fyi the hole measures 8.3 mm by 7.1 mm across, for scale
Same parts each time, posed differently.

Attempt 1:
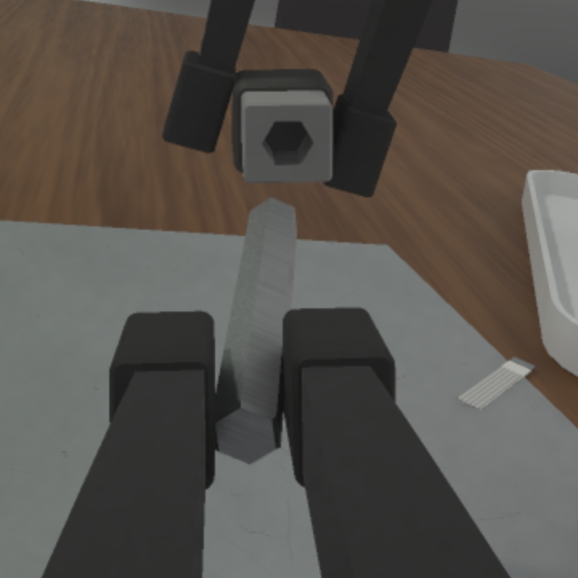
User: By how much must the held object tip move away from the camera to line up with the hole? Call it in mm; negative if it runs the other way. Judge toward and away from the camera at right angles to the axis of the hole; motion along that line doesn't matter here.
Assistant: -7
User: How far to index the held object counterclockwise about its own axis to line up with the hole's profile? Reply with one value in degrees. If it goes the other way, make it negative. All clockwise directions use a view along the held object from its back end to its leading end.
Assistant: 23.3
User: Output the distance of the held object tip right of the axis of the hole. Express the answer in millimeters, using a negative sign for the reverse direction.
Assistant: -5
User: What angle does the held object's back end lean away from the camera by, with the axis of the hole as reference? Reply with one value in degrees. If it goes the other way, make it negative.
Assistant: 5.8
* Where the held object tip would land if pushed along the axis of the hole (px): (269, 193)

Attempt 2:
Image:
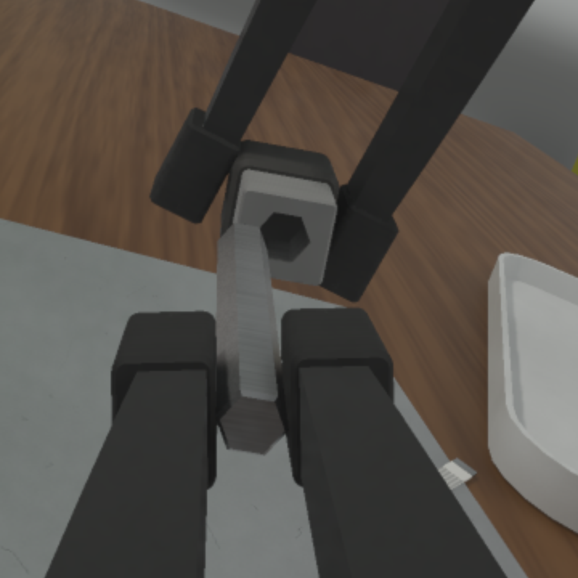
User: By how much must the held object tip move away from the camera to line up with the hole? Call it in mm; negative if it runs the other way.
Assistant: 0
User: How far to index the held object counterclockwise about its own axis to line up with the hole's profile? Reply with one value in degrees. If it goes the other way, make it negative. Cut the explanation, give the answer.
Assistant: 0.8
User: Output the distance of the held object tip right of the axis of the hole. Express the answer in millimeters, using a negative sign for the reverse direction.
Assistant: -6
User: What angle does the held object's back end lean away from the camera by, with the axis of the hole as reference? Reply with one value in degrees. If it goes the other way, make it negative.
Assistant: 1.2
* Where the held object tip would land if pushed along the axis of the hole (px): (242, 243)

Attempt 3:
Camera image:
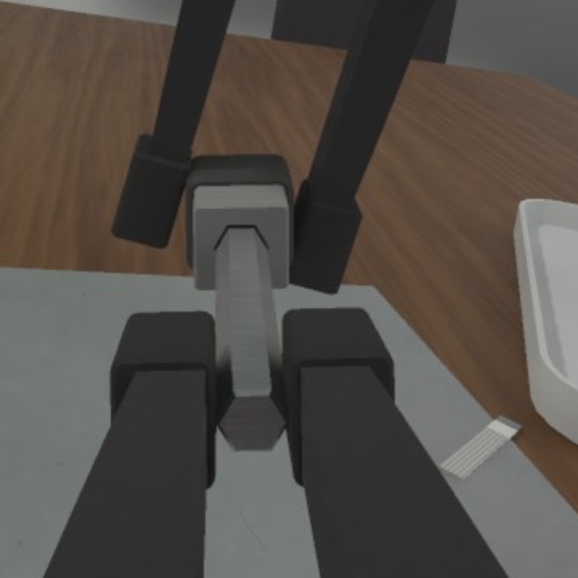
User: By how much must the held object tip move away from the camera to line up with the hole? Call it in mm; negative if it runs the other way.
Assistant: 0
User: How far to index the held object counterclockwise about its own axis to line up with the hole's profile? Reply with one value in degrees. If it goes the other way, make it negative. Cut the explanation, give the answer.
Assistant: 0.0
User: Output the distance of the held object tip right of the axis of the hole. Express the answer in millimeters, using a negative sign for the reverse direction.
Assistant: 0
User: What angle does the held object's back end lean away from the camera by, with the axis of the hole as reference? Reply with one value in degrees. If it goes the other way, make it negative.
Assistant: 0.0
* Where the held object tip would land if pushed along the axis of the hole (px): (241, 248)
